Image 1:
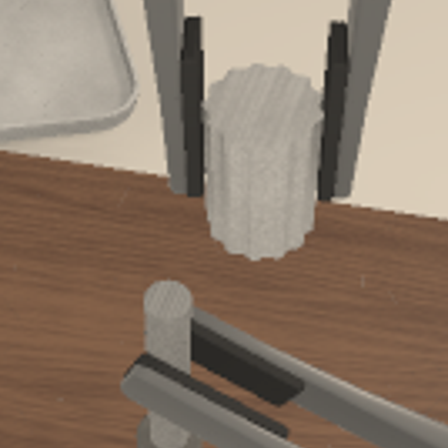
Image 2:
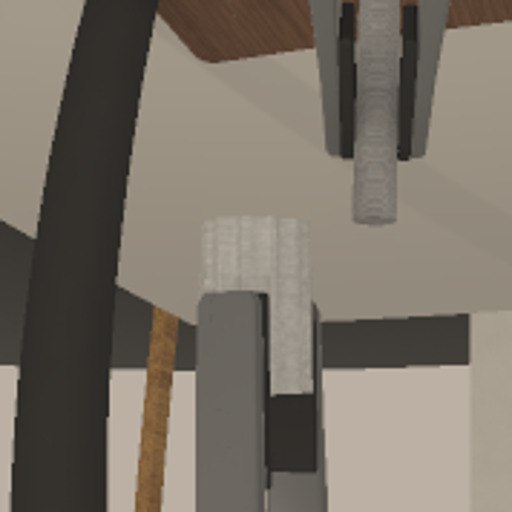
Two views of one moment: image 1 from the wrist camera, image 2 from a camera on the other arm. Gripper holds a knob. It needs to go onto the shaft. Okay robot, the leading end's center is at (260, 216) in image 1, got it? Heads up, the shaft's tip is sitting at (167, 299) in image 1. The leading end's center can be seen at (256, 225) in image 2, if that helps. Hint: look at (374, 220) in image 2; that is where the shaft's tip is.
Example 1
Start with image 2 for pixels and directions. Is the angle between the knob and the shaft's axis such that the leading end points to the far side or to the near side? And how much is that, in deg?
near side, 2.5°
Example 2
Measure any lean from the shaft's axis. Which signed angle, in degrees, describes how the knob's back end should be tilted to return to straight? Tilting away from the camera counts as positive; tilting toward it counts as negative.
-2.5°
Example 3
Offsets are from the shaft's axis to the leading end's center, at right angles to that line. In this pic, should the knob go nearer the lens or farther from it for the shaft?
Farther
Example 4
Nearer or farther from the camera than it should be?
nearer
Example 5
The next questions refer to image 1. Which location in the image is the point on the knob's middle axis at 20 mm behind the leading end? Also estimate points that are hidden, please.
(263, 125)
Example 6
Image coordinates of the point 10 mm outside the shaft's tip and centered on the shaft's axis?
(167, 257)
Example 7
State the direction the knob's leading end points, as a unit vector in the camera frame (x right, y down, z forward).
[-0.04, 0.63, 0.77]
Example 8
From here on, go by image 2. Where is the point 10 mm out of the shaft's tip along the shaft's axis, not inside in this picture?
(372, 285)
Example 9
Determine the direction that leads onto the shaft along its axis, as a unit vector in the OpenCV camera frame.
[0.02, -0.95, 0.30]
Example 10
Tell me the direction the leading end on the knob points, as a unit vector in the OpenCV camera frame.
[-0.02, -0.97, 0.25]
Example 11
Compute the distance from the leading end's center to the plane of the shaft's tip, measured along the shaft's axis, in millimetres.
3 mm
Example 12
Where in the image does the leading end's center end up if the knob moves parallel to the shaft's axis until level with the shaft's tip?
(257, 205)
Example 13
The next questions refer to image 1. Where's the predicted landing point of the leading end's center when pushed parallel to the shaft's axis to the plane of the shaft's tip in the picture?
(258, 228)
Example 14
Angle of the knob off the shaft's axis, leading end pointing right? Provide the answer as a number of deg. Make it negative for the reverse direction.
+3.2
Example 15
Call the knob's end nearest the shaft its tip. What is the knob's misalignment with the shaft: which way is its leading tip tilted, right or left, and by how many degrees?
Right, 3.2 degrees
